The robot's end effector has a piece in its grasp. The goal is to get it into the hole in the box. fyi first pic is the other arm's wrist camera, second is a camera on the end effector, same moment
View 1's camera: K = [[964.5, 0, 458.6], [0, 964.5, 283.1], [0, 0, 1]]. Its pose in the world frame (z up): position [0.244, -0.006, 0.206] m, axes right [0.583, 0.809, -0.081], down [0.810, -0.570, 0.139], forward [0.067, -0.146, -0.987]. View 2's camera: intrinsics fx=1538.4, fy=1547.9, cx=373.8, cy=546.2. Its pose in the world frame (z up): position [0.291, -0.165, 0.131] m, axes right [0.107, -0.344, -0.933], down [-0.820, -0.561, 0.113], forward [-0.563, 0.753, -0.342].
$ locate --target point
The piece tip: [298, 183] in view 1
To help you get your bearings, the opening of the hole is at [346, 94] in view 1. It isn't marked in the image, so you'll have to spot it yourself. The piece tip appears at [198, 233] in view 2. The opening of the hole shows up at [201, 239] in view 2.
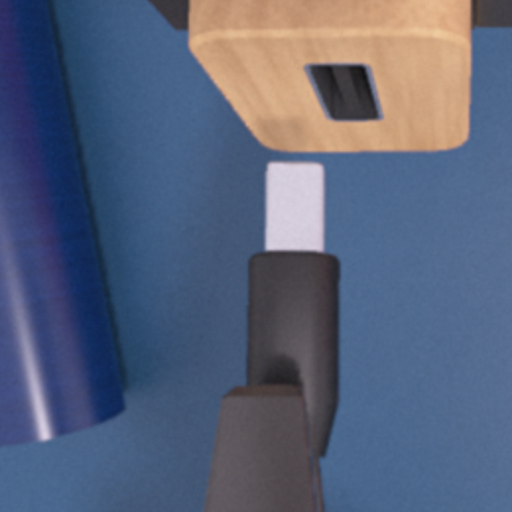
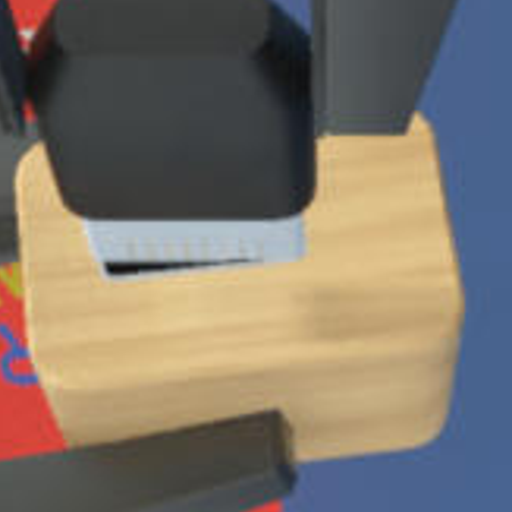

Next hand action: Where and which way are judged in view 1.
Turn the piece 7 deg counterclockwise, as seen from its back end. Move the piece 5.6 mm right and 0.8 mm toward the camera. Then push it straight in.
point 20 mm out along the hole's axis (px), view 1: [346, 259]
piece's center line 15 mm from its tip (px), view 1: [297, 310]
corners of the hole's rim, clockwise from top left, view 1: [307, 64], [365, 64], [380, 119], [331, 120]
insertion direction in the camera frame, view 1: [-0.01, -0.99, 0.13]
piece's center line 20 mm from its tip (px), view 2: [177, 108]
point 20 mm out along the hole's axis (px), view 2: [183, 126]
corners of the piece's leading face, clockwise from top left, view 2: [94, 206], [303, 205], [303, 260], [91, 261]
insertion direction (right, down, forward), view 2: [-0.02, 0.32, 0.95]
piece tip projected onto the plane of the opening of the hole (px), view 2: [207, 288]
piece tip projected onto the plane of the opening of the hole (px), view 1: [299, 95]

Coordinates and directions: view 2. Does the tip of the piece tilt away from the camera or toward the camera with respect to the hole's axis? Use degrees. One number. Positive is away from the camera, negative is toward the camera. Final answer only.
0
